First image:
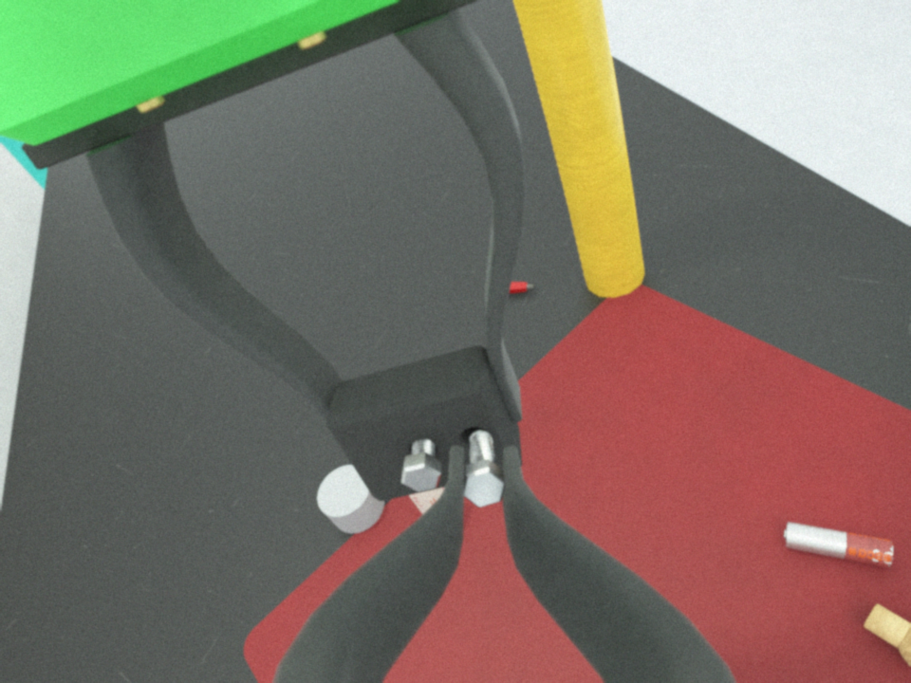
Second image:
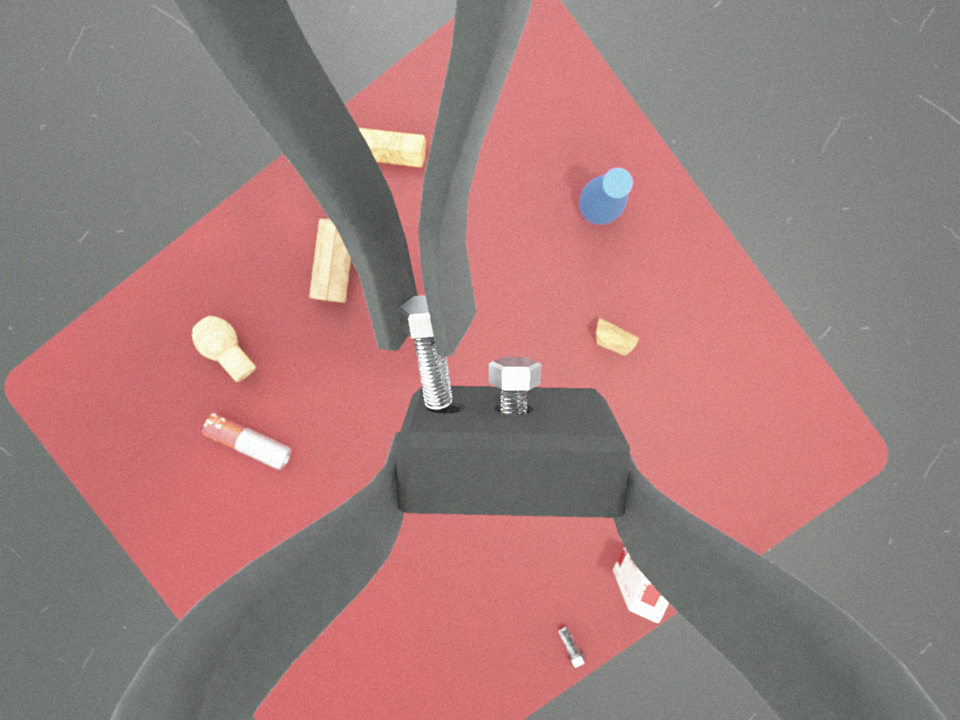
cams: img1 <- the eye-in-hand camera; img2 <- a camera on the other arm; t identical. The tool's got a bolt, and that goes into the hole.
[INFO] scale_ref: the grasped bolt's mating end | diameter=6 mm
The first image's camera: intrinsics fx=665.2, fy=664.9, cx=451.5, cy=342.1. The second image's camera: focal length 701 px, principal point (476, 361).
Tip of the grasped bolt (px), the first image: (480, 440)
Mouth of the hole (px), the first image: (474, 438)
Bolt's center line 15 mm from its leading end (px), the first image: (482, 470)
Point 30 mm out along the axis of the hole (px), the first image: (475, 533)
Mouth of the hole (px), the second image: (445, 407)
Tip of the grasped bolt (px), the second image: (438, 402)
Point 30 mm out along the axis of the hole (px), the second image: (446, 265)
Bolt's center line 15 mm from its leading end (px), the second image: (429, 340)
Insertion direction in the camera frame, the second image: [-0.02, 0.97, 0.26]
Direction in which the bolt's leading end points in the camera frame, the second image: [0.10, 0.85, 0.51]
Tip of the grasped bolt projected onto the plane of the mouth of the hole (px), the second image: (438, 406)
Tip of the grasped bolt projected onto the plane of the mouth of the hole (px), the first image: (480, 438)
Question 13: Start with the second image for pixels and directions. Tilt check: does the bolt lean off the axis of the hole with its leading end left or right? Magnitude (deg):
7° right
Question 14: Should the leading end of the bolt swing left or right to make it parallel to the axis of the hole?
Left
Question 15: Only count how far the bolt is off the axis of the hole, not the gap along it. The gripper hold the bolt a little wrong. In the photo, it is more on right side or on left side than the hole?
Left side
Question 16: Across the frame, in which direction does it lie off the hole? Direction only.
left
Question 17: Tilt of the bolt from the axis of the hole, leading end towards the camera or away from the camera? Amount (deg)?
16° away
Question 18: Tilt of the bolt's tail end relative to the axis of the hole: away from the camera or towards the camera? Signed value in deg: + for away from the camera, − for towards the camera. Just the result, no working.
-16
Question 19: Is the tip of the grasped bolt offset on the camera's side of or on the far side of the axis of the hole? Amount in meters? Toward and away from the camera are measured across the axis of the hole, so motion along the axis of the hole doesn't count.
0.0006 m to the far side
